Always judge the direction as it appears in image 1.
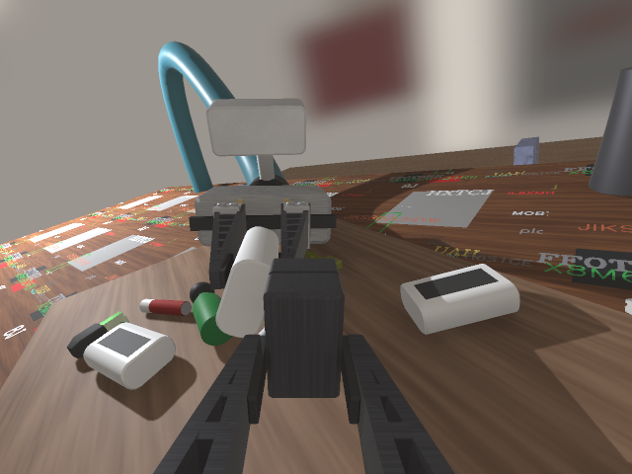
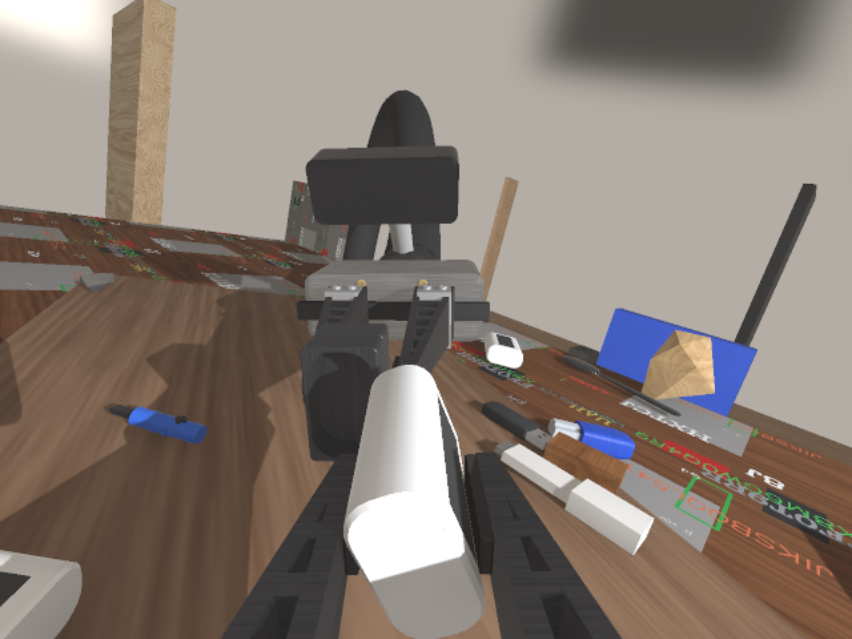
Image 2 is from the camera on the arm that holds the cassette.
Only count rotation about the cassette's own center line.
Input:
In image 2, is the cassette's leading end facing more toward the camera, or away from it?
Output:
away

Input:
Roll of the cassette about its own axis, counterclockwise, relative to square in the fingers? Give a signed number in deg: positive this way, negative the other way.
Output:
-20

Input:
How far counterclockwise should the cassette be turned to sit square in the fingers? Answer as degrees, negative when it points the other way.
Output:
20
